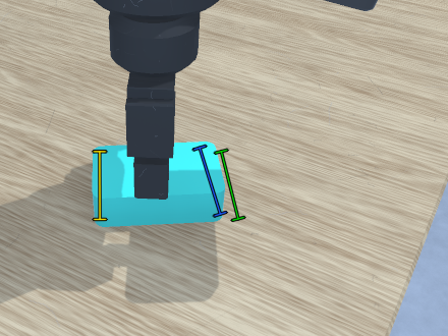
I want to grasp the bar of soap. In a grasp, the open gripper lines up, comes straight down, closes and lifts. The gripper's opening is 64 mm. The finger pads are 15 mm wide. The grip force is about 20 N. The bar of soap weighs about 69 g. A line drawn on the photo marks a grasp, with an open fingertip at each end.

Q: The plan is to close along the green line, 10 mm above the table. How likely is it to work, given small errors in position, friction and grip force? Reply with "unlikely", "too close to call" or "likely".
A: unlikely
